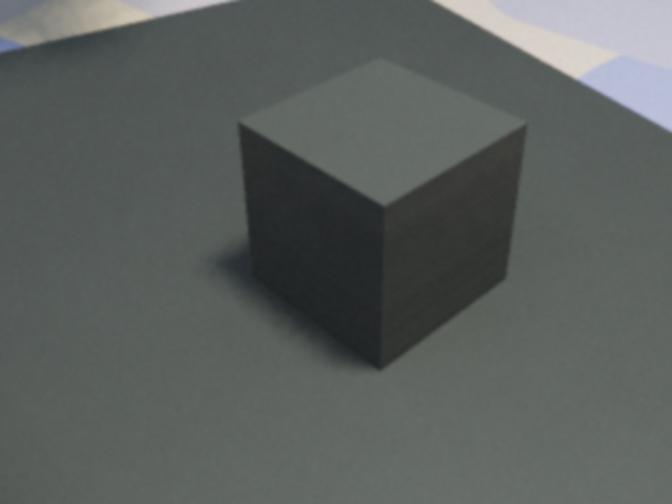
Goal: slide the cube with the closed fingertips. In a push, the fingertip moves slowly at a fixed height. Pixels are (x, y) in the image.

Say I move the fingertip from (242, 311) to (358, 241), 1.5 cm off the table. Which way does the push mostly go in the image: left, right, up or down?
right

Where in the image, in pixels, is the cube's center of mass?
(380, 204)

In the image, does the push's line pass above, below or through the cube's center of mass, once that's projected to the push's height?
Through it

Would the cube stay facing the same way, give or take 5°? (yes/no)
yes
